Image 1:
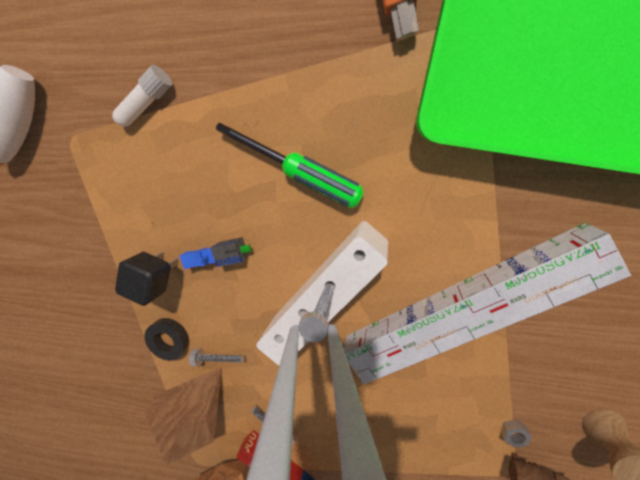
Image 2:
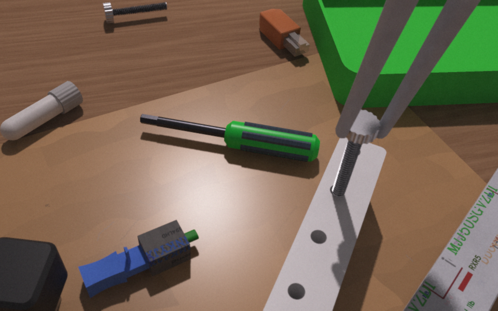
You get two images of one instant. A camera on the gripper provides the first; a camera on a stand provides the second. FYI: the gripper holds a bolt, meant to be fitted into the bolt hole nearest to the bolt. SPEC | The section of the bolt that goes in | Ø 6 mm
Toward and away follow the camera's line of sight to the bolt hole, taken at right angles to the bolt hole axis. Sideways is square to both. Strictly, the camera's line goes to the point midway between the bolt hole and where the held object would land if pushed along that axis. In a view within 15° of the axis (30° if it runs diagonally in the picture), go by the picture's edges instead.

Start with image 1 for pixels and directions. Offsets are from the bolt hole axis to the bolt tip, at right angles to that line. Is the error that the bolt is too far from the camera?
Yes
